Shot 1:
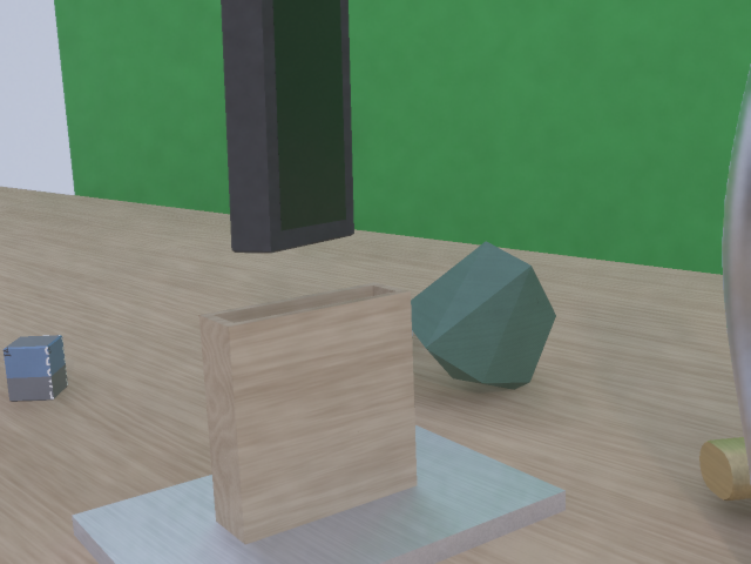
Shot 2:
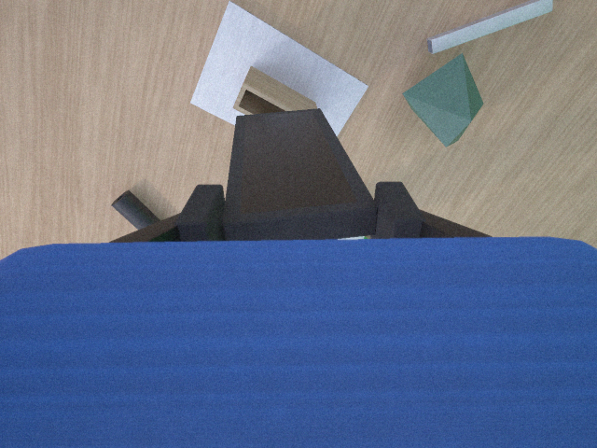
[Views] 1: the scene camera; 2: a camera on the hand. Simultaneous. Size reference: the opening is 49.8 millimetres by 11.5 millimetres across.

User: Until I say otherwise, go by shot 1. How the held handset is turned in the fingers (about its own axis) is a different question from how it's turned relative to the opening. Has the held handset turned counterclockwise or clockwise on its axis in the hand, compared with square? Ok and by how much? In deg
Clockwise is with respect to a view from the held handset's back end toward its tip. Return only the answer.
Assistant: 3° counterclockwise
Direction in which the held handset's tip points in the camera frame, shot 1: [0.02, 0.99, 0.14]
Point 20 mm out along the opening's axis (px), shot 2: (278, 127)
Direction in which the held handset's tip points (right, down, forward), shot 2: [-0.11, -0.54, 0.84]
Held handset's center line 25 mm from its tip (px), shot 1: (294, 147)
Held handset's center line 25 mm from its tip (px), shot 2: (282, 134)
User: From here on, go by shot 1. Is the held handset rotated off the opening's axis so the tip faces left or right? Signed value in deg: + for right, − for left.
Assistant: -1
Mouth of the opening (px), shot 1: (308, 302)
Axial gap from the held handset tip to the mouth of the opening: 15.7 mm
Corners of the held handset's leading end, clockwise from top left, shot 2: (237, 116), (319, 109), (319, 125), (240, 132)
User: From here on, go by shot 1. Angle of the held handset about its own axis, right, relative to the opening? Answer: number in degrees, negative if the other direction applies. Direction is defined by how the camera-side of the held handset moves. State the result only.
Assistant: +32
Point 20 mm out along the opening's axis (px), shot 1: (304, 228)
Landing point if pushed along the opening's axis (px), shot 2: (279, 113)
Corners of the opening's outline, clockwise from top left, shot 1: (213, 314), (372, 285), (396, 291), (233, 323)
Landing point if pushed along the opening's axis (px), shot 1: (301, 301)
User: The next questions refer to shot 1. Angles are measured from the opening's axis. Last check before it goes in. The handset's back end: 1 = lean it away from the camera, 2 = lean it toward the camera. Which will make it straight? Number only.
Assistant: 2
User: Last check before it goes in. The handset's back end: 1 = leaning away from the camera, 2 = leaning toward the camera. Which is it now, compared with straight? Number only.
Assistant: 1
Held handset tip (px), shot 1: (298, 243)
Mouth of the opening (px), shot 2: (278, 117)
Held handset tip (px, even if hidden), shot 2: (279, 120)
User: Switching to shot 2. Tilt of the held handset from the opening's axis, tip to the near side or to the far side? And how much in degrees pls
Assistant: 1° to the far side
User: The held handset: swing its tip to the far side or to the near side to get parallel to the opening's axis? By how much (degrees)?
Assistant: 1° to the near side
